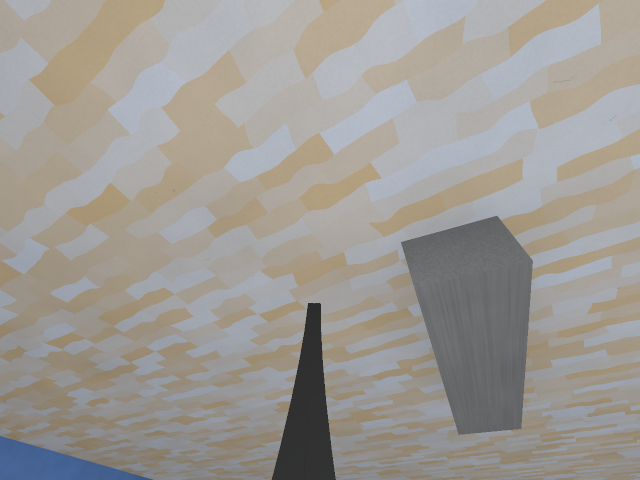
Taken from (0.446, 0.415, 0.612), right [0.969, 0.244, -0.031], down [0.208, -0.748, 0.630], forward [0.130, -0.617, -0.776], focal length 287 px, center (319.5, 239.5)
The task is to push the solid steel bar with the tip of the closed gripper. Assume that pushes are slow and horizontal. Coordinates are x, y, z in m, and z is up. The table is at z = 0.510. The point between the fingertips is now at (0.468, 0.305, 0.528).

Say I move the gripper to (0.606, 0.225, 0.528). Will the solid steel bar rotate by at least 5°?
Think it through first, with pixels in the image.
The push goes from (314, 311) to (477, 413).
In the image, it goes mostly right.
The center of mass is at (472, 353). Projected to the push's height, it's at (475, 360).
The push's line passes below the center of mass.
Pushing right, below the center of mass, turns it counterclockwise.
Answer: Yes.
